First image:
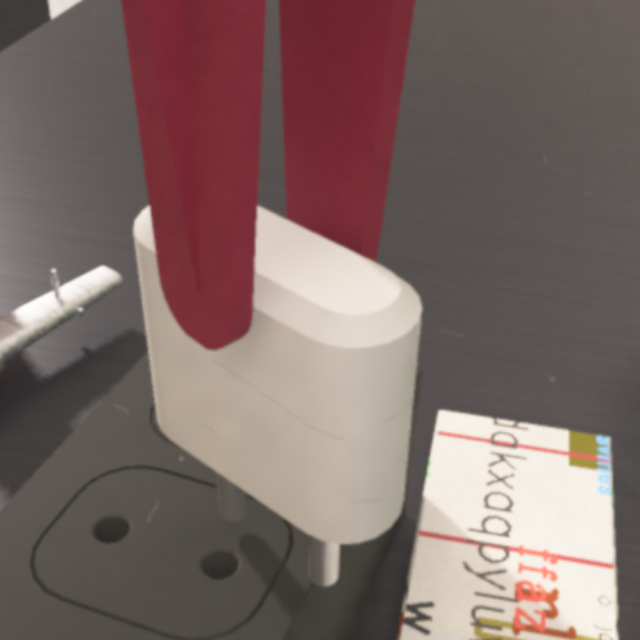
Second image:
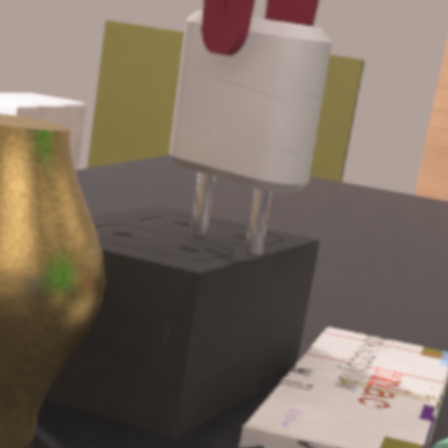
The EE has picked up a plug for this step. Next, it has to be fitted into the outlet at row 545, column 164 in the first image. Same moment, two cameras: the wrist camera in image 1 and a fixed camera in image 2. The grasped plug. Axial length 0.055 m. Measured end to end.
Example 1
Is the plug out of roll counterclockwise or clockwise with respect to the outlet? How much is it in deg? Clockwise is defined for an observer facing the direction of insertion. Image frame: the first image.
20° clockwise

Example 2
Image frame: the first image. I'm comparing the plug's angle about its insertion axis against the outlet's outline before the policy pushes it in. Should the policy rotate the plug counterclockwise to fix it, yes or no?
Yes.

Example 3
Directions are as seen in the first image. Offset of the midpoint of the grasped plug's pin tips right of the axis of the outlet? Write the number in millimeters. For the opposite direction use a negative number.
17

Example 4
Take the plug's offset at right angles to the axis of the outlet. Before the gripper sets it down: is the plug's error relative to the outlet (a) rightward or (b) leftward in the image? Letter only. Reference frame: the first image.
a

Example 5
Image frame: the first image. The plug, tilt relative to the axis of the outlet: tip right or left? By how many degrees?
1° right

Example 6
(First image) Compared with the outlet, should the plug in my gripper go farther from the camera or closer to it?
It should go farther from the camera.

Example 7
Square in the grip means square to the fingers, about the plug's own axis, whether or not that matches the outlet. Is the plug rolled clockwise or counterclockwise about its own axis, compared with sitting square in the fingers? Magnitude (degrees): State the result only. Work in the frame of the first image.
6° counterclockwise

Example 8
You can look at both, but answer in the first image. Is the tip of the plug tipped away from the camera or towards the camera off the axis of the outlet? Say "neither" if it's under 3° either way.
neither

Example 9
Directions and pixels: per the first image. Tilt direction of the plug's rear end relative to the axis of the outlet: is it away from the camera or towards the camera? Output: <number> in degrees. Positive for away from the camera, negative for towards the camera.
-2

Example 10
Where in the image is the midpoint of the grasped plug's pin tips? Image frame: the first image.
[277, 543]

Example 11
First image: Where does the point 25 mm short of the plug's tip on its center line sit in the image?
[274, 425]

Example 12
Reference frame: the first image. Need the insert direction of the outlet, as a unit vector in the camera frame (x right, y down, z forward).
[-0.06, 0.80, 0.59]

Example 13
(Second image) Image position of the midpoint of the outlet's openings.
[156, 241]

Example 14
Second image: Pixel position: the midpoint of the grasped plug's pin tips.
[225, 245]

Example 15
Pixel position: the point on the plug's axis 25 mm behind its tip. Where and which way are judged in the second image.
[239, 145]

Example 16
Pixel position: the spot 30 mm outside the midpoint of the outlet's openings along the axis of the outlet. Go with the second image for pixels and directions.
[173, 121]

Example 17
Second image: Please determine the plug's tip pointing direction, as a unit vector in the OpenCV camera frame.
[-0.12, 0.93, 0.34]

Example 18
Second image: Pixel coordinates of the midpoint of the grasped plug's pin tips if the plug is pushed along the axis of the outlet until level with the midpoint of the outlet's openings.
[224, 252]

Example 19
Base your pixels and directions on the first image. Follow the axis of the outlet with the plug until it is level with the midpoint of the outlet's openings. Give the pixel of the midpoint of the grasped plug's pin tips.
[277, 552]

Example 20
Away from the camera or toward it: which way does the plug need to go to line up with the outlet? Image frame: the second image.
away

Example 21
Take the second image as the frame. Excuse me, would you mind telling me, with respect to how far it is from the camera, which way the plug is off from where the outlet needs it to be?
Too near the camera
